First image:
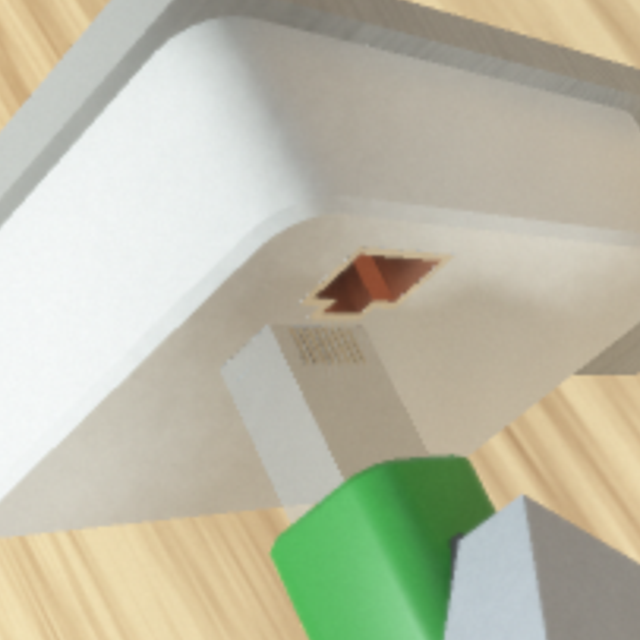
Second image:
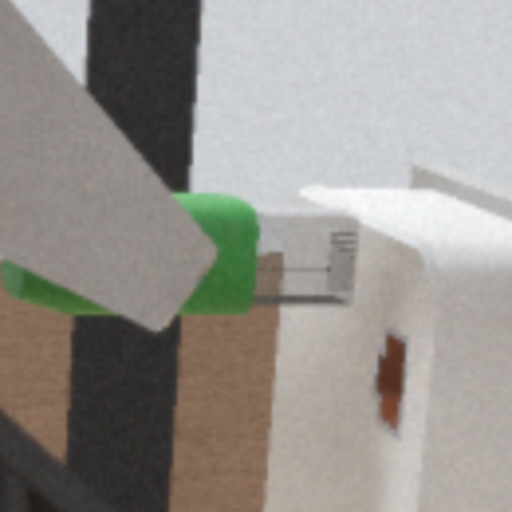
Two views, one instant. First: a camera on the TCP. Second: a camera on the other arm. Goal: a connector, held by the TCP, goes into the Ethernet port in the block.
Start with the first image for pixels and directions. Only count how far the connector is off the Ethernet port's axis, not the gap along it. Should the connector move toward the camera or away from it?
away
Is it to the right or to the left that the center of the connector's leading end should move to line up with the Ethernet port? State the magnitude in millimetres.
right, 9 mm
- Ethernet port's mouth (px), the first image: [378, 278]
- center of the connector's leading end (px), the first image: [292, 345]
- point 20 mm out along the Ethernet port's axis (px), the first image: [472, 461]
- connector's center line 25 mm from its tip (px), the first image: [422, 612]
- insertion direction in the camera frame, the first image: [-0.45, -0.83, 0.33]
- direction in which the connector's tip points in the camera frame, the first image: [-0.45, -0.83, 0.33]
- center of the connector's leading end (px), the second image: [349, 256]
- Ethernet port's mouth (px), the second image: [392, 381]
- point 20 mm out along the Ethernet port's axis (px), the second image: [251, 381]
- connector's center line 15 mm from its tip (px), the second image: [240, 254]
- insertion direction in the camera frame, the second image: [0.95, -0.04, 0.30]
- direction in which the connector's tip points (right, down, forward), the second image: [0.95, -0.04, 0.30]
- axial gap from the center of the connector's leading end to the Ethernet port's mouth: 8 mm
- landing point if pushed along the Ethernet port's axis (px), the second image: [405, 257]
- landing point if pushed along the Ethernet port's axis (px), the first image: [254, 267]
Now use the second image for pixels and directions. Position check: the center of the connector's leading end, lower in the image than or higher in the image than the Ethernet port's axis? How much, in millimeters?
higher, 16 mm
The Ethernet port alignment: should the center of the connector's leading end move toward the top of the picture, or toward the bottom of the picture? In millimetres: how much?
down, 16 mm
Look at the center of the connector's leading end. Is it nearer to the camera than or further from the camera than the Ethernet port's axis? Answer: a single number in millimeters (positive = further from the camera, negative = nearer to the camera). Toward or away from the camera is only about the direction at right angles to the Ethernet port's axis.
-4
